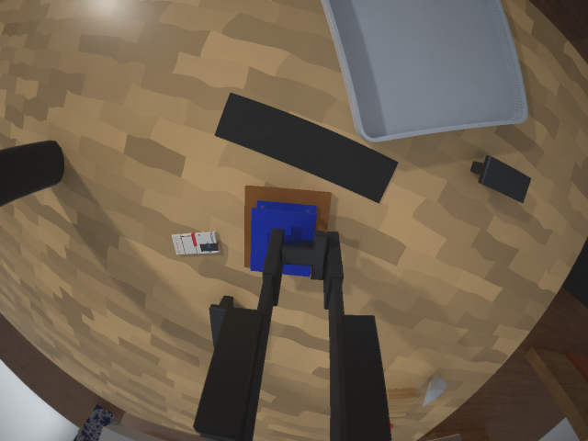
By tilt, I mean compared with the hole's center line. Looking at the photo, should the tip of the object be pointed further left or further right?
It should be pointed further left.
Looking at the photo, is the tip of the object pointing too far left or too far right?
It's pointing too far right.
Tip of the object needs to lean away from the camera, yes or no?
No
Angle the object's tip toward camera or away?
toward
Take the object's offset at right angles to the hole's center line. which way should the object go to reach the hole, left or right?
left
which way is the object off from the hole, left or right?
right
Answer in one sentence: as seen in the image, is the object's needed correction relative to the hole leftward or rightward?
Its needed correction is leftward.
